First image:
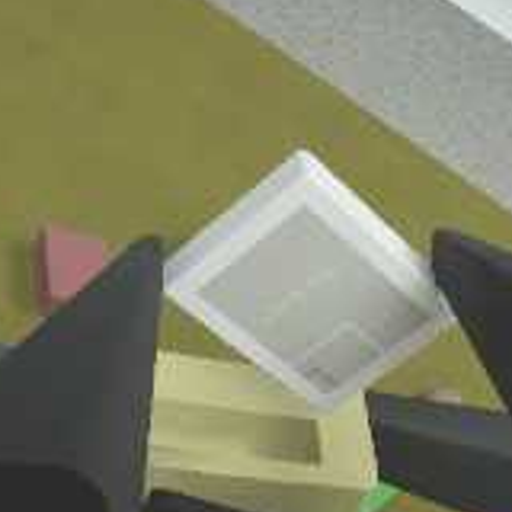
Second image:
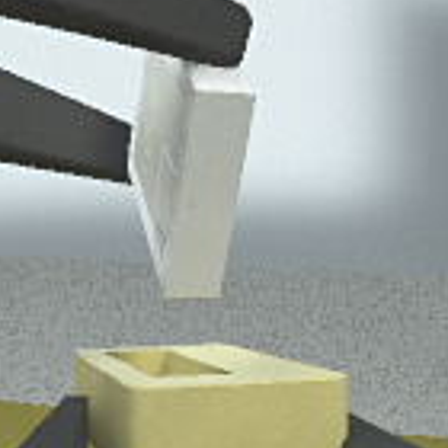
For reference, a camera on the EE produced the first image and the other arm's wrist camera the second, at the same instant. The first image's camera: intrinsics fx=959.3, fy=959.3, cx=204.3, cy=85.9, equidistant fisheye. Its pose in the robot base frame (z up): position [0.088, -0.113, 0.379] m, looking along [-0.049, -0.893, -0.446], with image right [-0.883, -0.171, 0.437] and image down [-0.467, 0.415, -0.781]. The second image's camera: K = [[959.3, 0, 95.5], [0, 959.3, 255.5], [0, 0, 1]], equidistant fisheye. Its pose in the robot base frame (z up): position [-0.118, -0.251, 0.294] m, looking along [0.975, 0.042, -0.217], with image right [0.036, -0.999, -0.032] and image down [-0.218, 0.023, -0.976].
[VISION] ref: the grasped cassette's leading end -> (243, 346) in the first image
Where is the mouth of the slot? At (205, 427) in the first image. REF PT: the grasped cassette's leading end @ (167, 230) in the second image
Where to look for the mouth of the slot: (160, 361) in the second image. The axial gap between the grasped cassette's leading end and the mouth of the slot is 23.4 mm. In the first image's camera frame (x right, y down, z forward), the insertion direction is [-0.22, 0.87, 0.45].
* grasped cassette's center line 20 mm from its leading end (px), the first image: (320, 287)
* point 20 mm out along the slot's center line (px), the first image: (227, 360)
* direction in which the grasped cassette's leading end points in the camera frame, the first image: [-0.71, 0.64, 0.28]
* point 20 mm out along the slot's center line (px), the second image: (158, 250)
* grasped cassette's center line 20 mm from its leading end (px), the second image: (183, 127)
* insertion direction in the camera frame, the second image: [0.02, 1.00, -0.02]
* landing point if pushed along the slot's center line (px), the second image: (170, 362)
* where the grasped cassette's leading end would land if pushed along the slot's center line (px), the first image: (216, 424)
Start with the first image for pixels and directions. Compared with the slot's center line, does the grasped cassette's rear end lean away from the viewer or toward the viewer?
away
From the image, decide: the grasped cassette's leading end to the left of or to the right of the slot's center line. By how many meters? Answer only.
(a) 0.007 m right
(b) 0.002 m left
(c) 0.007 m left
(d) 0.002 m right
d
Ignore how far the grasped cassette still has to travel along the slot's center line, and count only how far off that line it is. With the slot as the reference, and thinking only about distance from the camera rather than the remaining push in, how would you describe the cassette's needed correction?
Closer to the camera
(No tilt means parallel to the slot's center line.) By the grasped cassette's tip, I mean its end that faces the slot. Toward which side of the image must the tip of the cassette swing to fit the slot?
Right
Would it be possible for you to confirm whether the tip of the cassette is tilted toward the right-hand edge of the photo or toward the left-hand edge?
It is tilted toward the left-hand edge.
